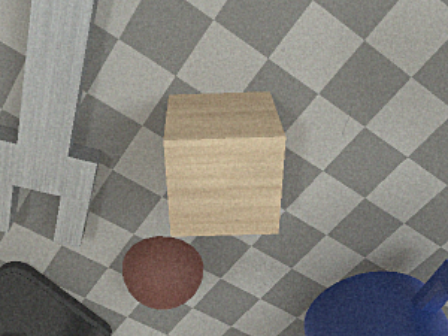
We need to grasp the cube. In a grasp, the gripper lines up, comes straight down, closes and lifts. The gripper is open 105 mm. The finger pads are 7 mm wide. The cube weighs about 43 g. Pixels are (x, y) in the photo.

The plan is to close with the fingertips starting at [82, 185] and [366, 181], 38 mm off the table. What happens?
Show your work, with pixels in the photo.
Way in: clear.
The fingers overlap it by 4 mm from their tips.
Width at the pads: 41 mm
Once gripped, the pads press on it head-on.
Weight: about 43 g
Center of mass: [221, 161], 0 mm horizontally from the middle of where it's gripped
The pads can hold that.
Answer: It's held firmly, and lifts cleanly.
